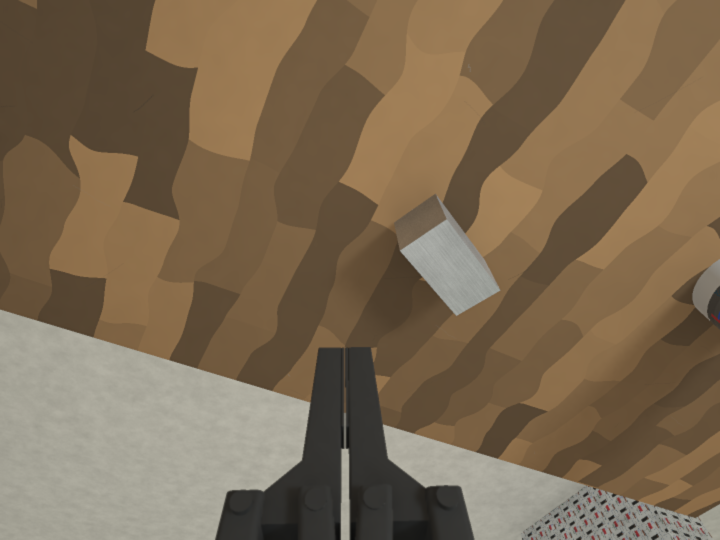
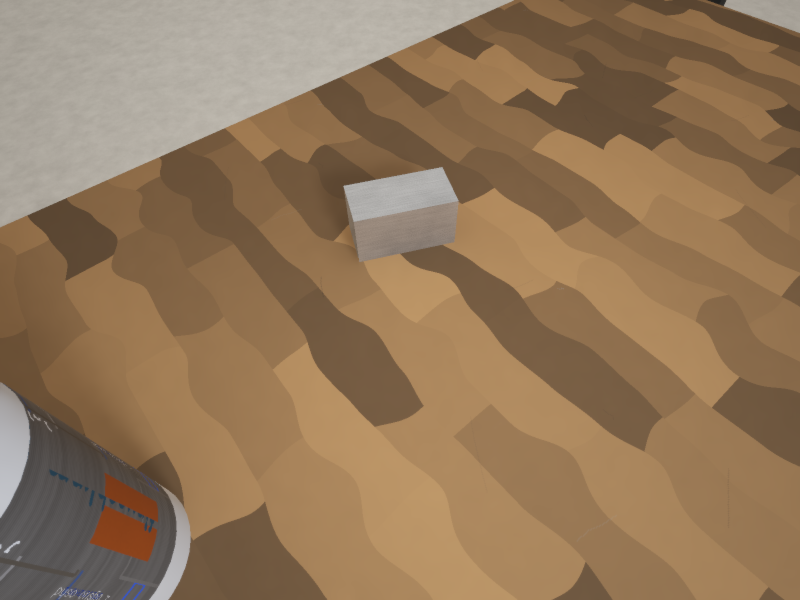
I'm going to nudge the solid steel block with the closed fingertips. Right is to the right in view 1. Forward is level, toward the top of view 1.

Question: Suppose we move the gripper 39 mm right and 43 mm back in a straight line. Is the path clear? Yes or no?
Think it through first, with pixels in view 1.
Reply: Path of the gripper's tip: (344, 358) to (453, 442)
Height above the table: 142 mm to 142 mm
Nothing is in the way.
Answer: Yes
